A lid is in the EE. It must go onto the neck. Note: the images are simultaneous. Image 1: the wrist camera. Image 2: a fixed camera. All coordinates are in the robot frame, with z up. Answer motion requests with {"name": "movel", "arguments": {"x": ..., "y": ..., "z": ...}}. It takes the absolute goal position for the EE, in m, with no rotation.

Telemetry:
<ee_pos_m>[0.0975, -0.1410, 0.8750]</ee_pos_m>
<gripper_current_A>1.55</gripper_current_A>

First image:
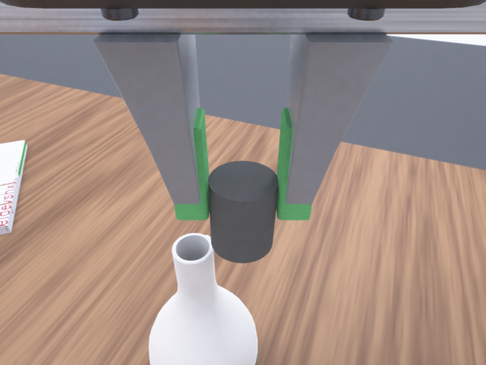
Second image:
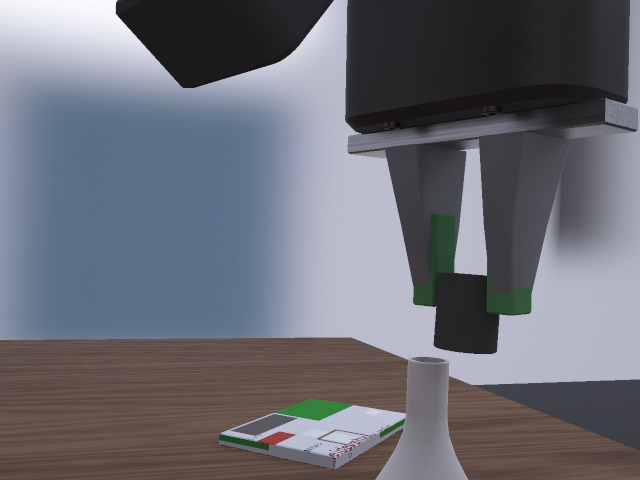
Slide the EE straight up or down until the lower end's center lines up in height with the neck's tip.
{"name": "movel", "arguments": {"x": 0.0975, "y": -0.1410, "z": 0.8696}}
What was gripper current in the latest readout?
1.55 A
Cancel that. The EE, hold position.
{"name": "movel", "arguments": {"x": 0.0975, "y": -0.1410, "z": 0.8750}}
